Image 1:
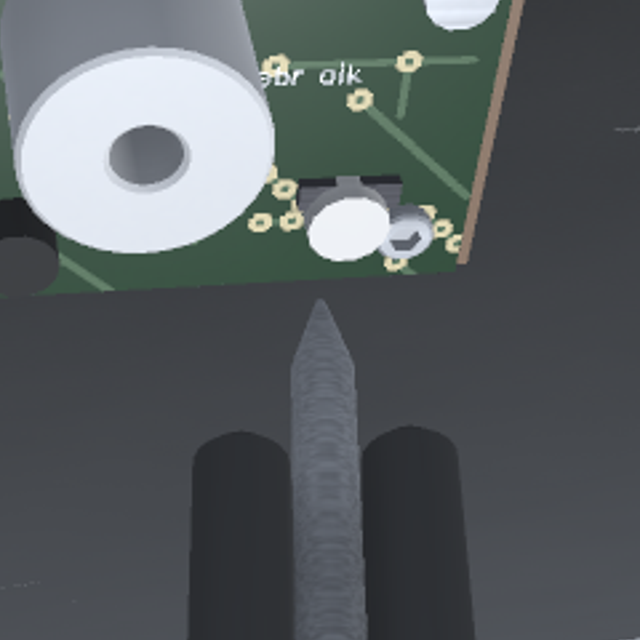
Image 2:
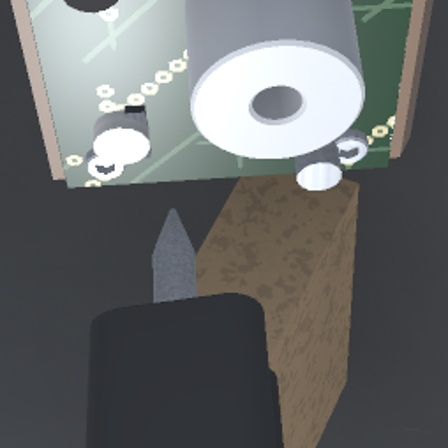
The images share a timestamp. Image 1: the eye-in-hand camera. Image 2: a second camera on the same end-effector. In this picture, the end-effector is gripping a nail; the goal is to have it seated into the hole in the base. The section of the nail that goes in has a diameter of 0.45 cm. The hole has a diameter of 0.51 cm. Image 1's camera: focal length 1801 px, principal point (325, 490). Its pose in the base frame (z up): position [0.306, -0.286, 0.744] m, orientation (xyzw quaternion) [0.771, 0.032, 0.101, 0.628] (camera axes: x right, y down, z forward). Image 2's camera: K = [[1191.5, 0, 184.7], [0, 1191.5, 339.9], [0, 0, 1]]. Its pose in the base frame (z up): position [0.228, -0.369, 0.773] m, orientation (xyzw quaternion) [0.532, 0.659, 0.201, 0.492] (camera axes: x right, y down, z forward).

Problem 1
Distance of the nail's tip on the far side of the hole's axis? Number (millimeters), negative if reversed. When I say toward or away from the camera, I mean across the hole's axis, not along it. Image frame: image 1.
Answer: 14
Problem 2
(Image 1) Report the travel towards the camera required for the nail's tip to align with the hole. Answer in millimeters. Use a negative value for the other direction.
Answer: 14
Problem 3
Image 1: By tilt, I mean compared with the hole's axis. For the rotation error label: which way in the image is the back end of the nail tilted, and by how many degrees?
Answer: Left, 9°
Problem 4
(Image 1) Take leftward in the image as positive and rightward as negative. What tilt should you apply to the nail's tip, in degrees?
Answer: 9°
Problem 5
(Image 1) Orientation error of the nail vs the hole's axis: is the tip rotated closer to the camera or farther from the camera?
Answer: farther
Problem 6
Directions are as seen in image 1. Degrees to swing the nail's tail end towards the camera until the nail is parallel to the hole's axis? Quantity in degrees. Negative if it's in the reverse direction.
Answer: -2
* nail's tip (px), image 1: (320, 302)
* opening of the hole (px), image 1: (147, 159)
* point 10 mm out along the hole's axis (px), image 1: (166, 261)
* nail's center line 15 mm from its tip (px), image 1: (325, 459)
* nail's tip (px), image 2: (172, 210)
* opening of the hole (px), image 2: (277, 105)
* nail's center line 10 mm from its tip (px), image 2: (174, 278)
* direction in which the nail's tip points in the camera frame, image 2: [-0.02, -0.77, 0.64]
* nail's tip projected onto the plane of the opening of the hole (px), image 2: (171, 189)
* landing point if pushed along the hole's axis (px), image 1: (313, 274)
